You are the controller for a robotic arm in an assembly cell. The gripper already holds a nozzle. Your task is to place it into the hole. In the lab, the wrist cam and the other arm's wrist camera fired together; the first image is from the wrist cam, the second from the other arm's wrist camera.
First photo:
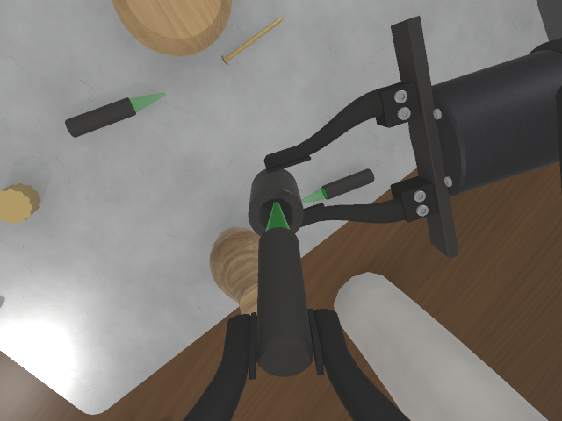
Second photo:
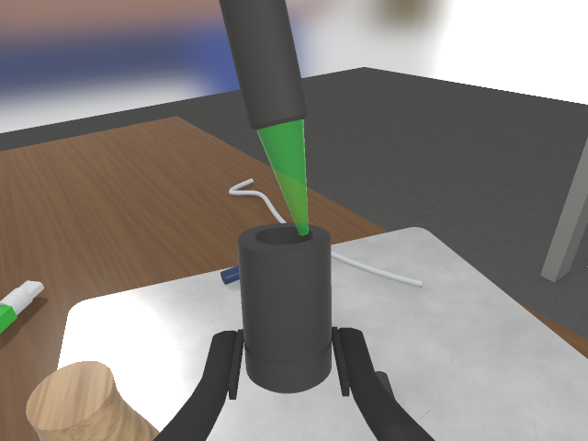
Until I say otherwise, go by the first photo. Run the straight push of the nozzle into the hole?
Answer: No. Swing the nozzle's rear end 11.2° to the near side, pivoting on its tip. Shift the nozzle 5.5 mm to the far side. Then slide it straight in.
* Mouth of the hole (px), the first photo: (276, 215)
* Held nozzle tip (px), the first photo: (276, 204)
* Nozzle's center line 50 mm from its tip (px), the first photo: (280, 281)
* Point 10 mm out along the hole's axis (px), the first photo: (276, 223)
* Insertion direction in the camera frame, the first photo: [-0.02, -0.34, 0.94]
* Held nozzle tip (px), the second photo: (304, 234)
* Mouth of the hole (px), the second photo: (284, 235)
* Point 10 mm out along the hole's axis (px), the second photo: (282, 198)
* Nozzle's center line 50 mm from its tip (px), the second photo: (259, 31)
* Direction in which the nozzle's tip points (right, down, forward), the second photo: [0.22, 0.95, 0.21]
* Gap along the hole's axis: 0.6 mm
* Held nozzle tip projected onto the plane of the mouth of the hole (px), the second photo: (304, 236)
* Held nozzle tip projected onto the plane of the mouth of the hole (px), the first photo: (276, 203)

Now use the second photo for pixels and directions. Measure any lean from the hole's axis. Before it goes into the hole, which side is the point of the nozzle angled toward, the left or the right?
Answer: It's angled toward the right.

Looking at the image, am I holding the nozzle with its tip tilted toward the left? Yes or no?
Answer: No

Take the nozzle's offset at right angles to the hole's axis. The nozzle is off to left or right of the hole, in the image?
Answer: Right

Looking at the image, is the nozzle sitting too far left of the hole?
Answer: No
